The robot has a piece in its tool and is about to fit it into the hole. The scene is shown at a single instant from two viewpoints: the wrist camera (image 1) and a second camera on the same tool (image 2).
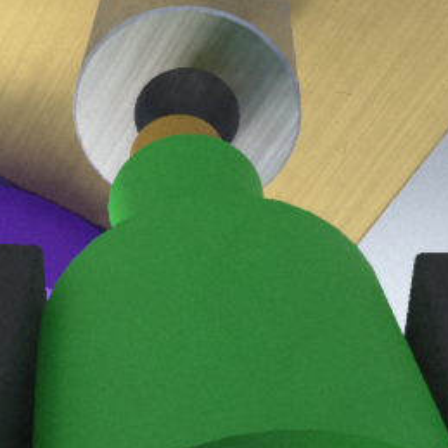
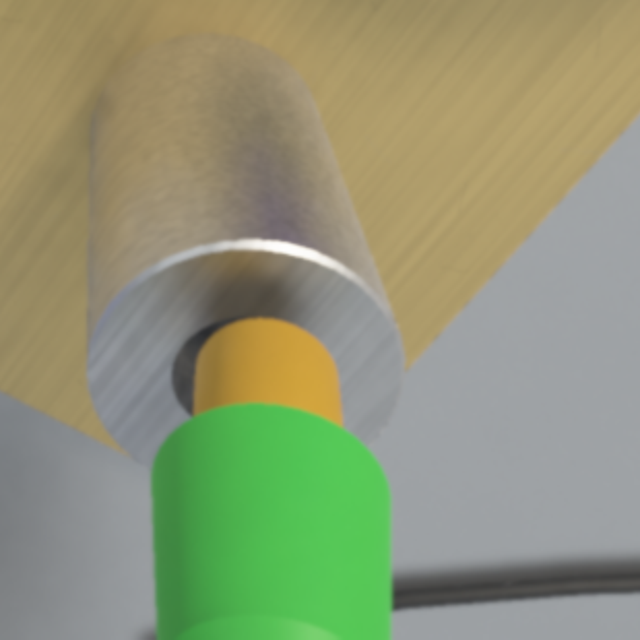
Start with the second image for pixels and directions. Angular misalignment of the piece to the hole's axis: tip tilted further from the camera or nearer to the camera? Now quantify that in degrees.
0 degrees

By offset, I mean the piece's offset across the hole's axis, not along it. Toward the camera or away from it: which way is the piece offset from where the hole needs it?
Toward

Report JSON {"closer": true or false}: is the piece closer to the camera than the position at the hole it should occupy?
{"closer": true}

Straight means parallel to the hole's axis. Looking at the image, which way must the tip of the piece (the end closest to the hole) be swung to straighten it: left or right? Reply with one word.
left

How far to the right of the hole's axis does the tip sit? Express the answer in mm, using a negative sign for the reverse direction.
2
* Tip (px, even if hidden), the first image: [177, 156]
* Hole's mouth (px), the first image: [187, 116]
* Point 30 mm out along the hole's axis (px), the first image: [175, 273]
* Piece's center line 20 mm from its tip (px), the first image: [196, 253]
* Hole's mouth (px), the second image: [245, 377]
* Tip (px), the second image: [266, 371]
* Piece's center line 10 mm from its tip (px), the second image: [268, 485]
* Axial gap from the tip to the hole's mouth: 3 mm
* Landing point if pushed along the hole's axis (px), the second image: [260, 343]
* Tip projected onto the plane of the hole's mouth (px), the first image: [178, 144]

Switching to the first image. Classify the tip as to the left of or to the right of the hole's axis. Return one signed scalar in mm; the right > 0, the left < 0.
-1
